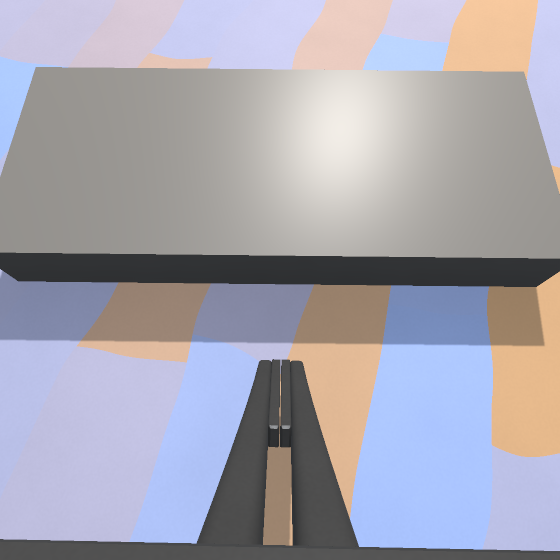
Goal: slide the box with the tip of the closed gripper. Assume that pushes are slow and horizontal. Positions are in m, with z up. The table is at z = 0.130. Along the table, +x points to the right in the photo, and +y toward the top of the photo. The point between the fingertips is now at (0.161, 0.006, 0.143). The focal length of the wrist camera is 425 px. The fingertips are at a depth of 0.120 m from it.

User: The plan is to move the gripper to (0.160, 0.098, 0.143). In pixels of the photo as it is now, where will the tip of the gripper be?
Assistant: (278, 118)

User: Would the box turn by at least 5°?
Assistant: No

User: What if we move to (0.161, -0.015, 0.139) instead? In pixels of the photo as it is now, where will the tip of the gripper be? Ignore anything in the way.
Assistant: (280, 449)

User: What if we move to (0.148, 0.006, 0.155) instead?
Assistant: (232, 357)
